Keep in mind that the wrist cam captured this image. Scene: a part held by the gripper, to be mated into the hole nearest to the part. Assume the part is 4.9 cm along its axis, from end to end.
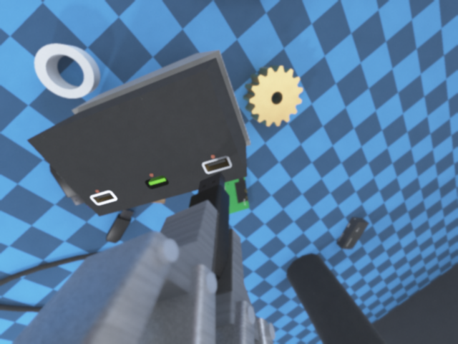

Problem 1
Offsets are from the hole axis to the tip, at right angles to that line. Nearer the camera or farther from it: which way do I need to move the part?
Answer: Nearer the camera.
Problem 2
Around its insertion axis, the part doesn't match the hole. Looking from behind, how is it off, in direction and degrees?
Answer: Counter-clockwise by 10°
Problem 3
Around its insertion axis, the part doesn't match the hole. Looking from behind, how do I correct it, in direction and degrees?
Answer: Clockwise by 10°
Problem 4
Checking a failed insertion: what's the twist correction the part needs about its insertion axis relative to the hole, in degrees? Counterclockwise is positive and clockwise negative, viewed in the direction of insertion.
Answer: -10°
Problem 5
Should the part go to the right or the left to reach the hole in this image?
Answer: The right
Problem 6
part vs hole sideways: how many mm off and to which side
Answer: 1 mm, left
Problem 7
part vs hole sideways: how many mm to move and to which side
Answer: 1 mm, right
